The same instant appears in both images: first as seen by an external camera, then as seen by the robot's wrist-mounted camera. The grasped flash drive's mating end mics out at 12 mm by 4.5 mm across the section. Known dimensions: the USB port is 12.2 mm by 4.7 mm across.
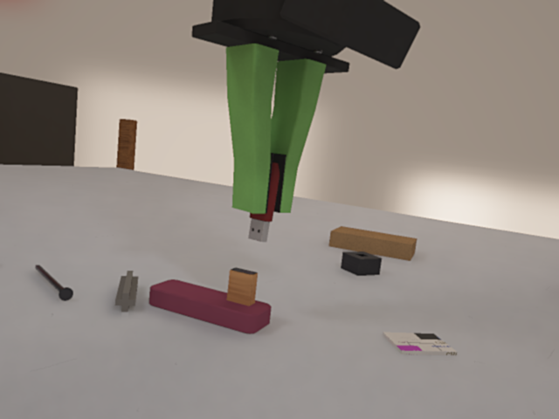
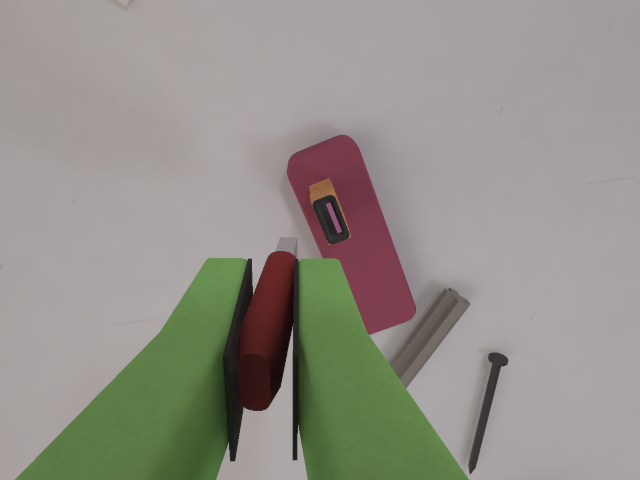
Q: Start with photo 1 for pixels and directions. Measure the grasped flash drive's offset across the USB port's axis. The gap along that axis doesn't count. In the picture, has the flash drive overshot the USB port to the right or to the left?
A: It has overshot to the right.
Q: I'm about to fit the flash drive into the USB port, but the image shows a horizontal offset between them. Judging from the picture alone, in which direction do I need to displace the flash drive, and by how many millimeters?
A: Left, 5.9 mm.
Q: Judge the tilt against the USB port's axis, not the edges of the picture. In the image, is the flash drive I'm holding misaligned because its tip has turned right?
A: No
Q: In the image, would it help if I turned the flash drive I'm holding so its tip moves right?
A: Yes
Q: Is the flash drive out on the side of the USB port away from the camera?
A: Yes
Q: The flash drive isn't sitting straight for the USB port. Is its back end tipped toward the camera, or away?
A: Away
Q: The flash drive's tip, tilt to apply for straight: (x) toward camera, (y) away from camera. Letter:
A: y
